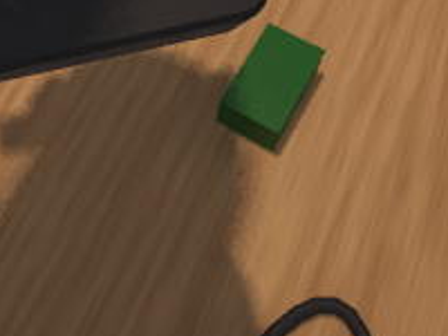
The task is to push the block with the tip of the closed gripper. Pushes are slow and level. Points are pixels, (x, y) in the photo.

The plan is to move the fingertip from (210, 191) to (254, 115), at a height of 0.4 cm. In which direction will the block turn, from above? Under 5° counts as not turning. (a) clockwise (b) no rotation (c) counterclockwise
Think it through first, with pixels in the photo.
In the photo, it goes mostly up.
The center of mass is at (270, 85). Projected to the push's height, it's at (269, 91).
The push's line passes through the center of mass.
Pushing up, through the center of mass, slides it with almost no turn.
Answer: b
